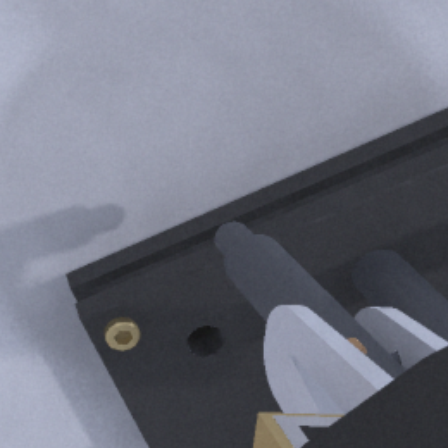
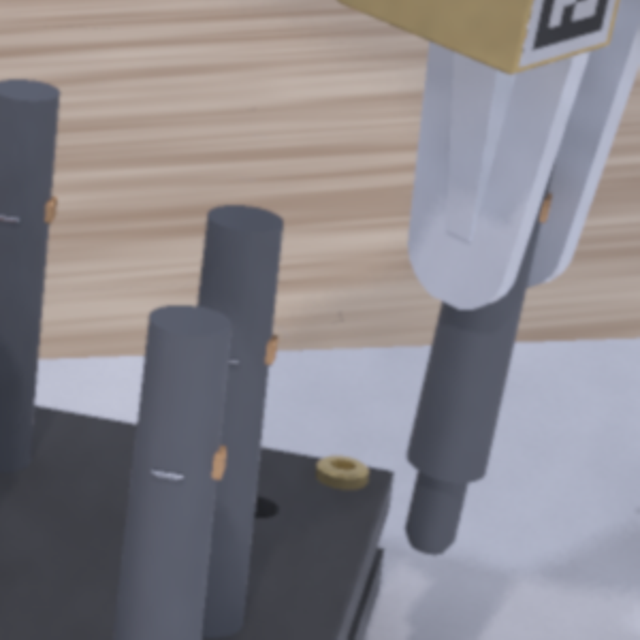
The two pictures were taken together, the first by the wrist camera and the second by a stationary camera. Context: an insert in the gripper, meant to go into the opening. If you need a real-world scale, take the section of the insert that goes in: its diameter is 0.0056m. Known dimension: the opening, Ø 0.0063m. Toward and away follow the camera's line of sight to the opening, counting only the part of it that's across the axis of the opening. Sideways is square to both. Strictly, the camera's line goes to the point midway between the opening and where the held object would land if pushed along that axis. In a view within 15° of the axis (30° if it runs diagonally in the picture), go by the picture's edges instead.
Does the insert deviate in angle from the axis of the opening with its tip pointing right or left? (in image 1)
Left

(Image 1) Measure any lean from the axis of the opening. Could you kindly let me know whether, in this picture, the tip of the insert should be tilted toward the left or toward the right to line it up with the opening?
The tip should be tilted toward the right.

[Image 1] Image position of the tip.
(229, 234)

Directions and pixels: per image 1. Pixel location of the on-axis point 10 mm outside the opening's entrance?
(224, 377)

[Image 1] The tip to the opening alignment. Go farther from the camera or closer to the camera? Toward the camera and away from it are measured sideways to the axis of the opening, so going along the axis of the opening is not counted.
Farther

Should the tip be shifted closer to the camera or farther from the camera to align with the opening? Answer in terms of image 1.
Farther

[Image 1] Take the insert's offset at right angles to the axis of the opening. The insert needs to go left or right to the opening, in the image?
Left

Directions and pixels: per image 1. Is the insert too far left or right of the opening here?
right

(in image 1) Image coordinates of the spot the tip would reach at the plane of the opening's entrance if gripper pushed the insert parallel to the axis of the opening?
(220, 222)

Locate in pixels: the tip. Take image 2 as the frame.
(427, 545)

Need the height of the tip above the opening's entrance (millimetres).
4

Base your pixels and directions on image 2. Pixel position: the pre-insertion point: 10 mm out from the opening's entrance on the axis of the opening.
(259, 426)

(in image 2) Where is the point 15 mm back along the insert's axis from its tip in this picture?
(454, 425)

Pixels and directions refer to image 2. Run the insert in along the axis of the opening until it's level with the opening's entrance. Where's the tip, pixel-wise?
(422, 579)

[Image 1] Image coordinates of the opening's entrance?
(205, 341)

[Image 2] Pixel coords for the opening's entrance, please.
(250, 506)

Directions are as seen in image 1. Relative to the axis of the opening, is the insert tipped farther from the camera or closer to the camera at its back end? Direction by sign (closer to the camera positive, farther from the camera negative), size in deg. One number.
5

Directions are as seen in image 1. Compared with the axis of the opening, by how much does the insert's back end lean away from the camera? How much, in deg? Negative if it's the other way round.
-5

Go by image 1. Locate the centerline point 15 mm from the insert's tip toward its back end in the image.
(265, 274)

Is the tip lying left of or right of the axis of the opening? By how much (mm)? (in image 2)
20 mm right

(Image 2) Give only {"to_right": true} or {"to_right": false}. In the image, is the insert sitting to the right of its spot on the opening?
{"to_right": true}
